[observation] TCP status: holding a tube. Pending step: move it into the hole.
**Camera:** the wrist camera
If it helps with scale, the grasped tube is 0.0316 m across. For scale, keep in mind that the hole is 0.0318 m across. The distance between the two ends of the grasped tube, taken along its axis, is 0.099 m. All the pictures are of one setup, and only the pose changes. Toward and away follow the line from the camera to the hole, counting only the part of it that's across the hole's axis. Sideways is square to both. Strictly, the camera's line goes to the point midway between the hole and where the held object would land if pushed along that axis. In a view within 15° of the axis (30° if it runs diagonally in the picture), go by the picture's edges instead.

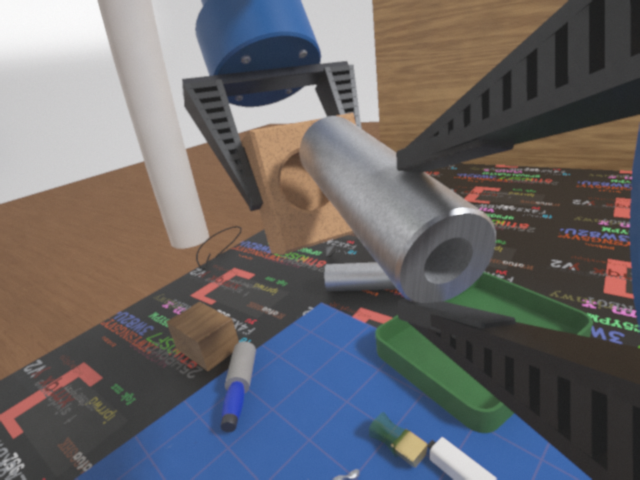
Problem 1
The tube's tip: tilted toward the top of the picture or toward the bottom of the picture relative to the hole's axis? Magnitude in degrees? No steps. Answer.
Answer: Up, 25.8 deg
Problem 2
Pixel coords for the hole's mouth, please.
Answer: (310, 180)
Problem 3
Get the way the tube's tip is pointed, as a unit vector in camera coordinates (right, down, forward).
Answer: [-0.30, -0.51, 0.81]

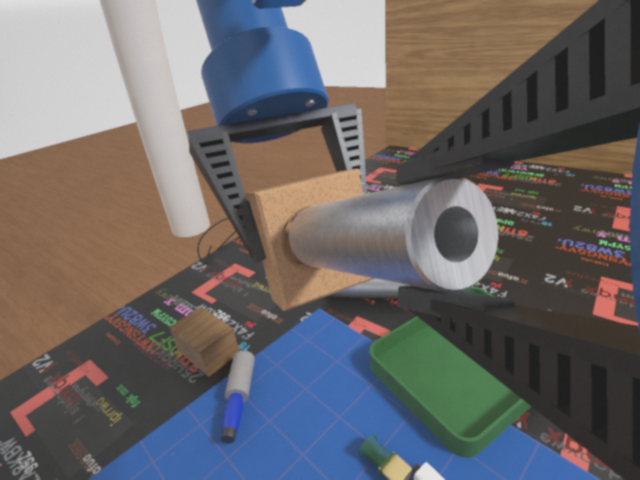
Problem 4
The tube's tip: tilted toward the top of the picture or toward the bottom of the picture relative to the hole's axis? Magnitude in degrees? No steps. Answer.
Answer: Down, 5.7 deg
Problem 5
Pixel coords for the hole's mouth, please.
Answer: (312, 239)
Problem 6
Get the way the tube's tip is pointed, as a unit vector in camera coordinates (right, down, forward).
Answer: [-0.38, 0.00, 0.93]

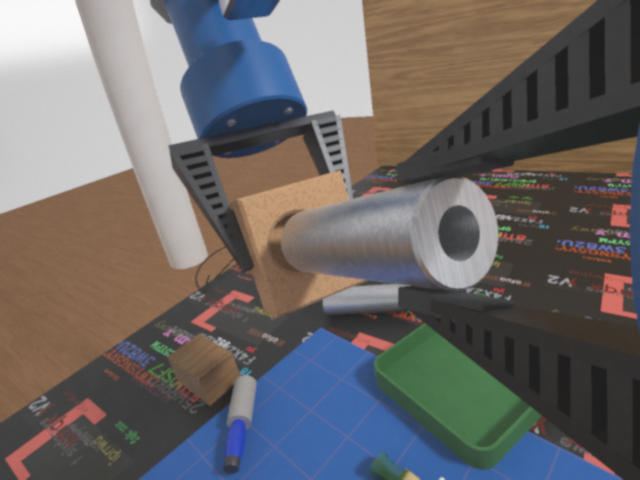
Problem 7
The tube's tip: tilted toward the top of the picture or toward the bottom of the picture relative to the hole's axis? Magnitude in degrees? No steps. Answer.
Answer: Down, 1.8 deg
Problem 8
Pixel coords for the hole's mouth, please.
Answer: (299, 242)
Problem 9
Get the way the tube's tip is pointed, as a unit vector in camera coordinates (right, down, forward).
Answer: [-0.43, 0.03, 0.90]

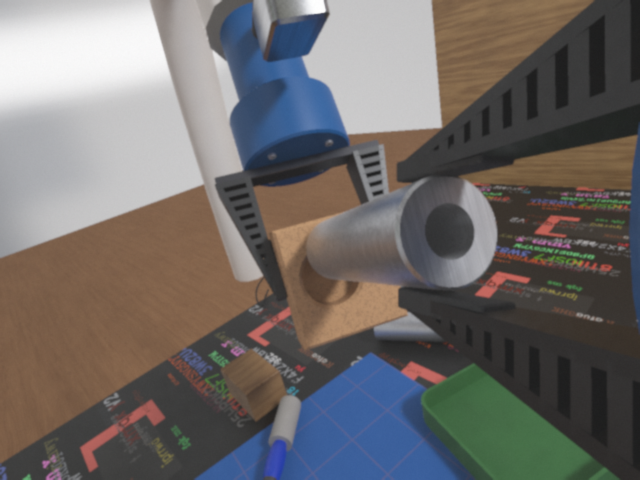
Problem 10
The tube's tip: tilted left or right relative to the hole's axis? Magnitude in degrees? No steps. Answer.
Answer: Left, 4.2 deg
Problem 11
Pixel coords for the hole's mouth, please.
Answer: (332, 275)
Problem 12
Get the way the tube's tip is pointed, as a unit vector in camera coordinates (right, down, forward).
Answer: [-0.27, 0.07, 0.96]

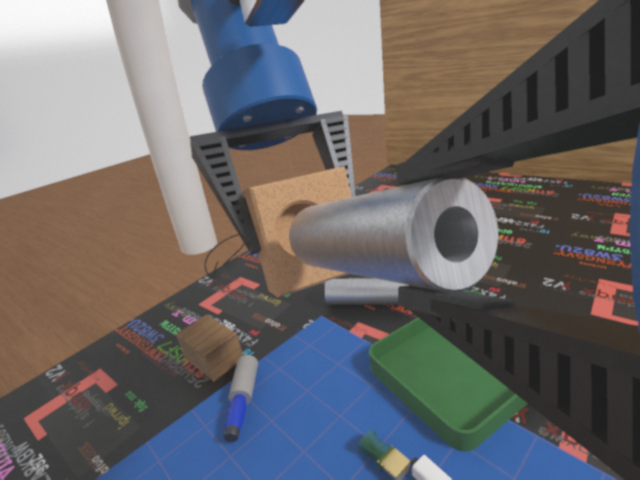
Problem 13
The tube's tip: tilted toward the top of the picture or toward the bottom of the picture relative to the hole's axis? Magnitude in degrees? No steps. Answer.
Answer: Down, 1.7 deg
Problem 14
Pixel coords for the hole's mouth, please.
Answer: (303, 230)
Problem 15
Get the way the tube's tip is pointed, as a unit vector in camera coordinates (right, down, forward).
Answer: [-0.38, 0.00, 0.93]
